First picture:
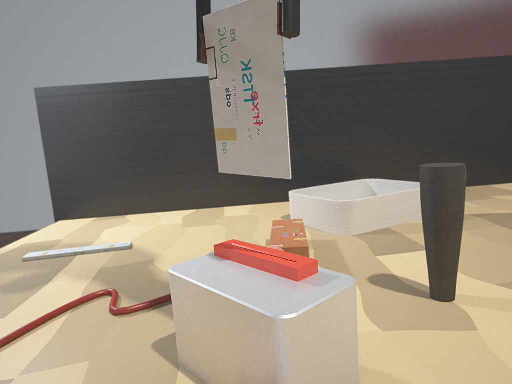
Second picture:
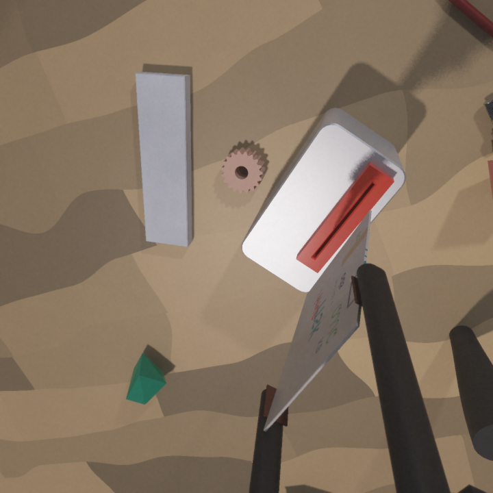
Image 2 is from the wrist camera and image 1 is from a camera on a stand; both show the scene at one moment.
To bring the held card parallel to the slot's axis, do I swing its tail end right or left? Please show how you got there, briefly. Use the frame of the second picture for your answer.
Leading end at (337, 255)
50 mm back along its center line: (322, 315)
If it were straight, that would be at (333, 315)
The difference has a component of 10.5 px left
At about 2.78 px/mm, that's 10.5 / 2.78 = 3.8 mm
Its tail end leans asin(3.8 / 50) = 4° that way, so its leading end points right
Final answer: Right

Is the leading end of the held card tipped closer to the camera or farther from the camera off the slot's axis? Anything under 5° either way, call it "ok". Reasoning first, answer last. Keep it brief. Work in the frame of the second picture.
If it were straight, the held card would be seen about 26° from end-on
It's seen about 27° from end-on
Its tail end leans 27 - 26 = 1° farther from the camera, so its leading end points closer to the camera
Final answer: ok

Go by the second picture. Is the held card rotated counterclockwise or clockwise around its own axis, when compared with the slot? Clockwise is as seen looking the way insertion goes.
Counterclockwise

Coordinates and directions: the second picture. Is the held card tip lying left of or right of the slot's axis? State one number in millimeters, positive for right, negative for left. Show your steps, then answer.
Leading end at (337, 255), slot at (341, 222)
Gap along the axis ≈ 43.4 mm
Pushed straight in, it lands at (339, 220)
Its miss has a component of 2.7 px left
Scale that way ≈ 1.84 px/mm
Offset = 2.7 / 1.84 = 1.5 mm
Final answer: -1.5
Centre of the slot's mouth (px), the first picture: (260, 251)
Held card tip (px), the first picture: (252, 175)
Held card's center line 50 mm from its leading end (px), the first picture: (243, 79)
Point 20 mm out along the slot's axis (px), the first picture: (258, 217)
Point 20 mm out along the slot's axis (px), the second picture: (341, 237)
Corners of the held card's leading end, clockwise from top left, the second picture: (368, 212), (369, 213), (309, 293), (308, 292)
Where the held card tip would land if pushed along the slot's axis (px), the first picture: (257, 252)

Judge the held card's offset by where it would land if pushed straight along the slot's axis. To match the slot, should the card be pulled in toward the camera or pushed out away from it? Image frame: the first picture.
Pushed out

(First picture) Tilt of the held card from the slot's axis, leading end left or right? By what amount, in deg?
0°

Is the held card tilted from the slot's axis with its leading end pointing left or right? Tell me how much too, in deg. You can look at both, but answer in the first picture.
0°
